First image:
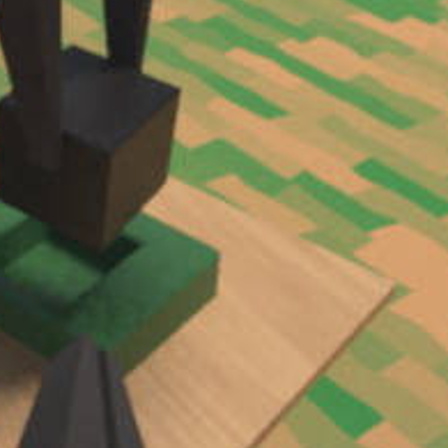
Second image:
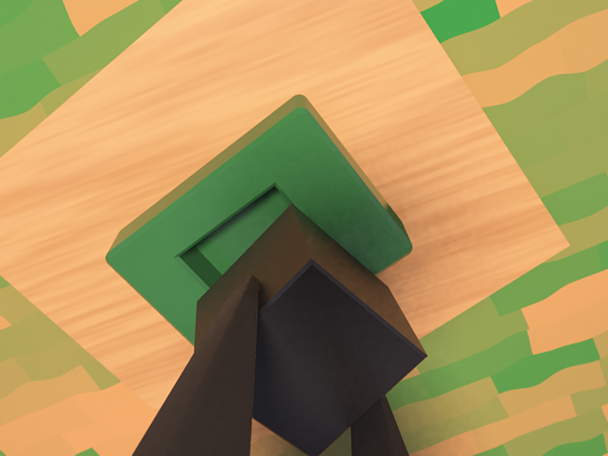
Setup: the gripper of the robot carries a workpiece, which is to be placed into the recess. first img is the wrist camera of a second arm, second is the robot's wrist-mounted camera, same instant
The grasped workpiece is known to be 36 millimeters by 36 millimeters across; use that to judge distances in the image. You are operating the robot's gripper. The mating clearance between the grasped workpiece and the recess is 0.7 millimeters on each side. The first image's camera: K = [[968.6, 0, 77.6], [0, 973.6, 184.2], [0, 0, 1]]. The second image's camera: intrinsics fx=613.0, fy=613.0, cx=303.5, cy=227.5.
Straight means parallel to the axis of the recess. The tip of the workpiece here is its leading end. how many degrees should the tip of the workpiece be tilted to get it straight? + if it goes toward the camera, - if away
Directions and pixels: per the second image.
+3°
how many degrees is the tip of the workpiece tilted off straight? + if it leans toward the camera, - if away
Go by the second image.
-3°
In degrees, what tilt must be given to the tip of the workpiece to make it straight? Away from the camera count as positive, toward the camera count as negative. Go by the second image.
-3°
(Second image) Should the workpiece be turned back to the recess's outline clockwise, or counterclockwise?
clockwise
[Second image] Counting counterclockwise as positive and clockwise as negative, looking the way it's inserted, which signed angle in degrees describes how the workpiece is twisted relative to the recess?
8°
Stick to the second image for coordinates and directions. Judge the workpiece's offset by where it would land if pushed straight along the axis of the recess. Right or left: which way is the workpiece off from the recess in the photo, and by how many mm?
Right, 8 mm
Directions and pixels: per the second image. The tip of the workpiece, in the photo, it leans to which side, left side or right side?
left
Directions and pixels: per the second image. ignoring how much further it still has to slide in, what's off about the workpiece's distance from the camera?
it's too close
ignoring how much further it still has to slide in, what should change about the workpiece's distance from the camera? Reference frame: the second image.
make it farther
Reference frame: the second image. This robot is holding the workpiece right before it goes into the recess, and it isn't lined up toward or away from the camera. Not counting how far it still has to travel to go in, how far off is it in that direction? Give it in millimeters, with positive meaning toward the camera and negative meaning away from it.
+6 mm
